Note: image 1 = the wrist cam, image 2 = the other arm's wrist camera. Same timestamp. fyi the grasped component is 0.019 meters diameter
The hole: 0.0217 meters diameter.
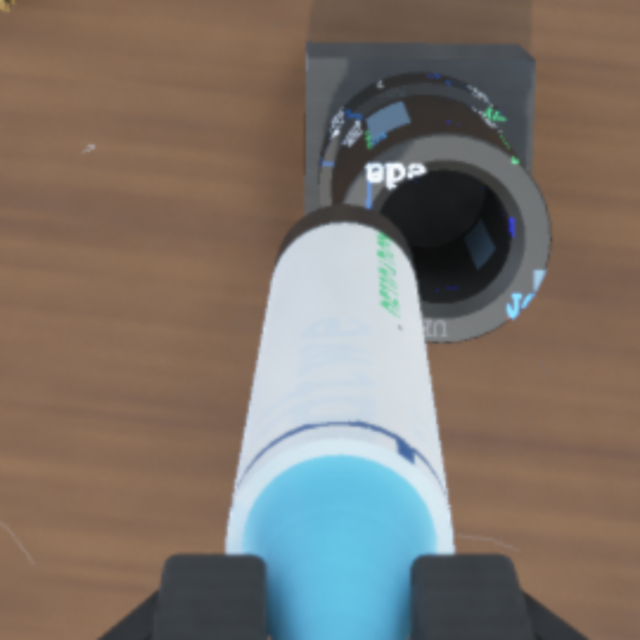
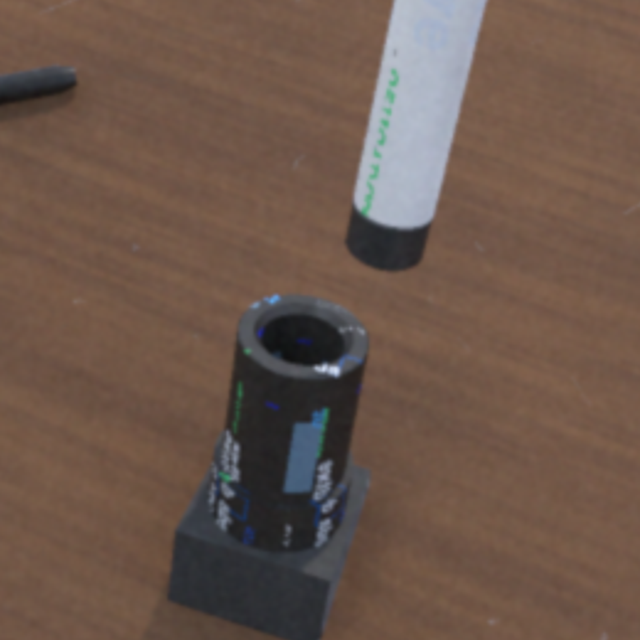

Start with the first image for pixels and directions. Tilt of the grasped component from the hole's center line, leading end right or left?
right
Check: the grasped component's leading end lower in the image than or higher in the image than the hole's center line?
higher
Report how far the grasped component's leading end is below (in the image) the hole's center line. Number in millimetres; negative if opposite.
-3.5
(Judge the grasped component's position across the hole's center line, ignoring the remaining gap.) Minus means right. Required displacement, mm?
-16.5 mm
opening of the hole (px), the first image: (443, 240)
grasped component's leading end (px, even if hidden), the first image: (344, 269)
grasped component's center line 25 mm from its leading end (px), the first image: (343, 319)
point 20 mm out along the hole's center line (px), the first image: (455, 271)
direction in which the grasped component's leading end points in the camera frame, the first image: [0.03, -0.18, 0.98]
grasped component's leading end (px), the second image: (383, 250)
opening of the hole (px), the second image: (303, 333)
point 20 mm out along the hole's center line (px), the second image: (314, 268)
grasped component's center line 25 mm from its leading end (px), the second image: (403, 160)
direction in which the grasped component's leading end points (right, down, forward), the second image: [-0.17, 0.88, 0.45]
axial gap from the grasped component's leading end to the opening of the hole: 32.8 mm
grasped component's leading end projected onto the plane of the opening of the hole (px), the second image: (362, 359)
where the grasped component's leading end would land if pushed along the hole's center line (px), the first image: (338, 218)
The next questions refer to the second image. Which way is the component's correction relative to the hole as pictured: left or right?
Left
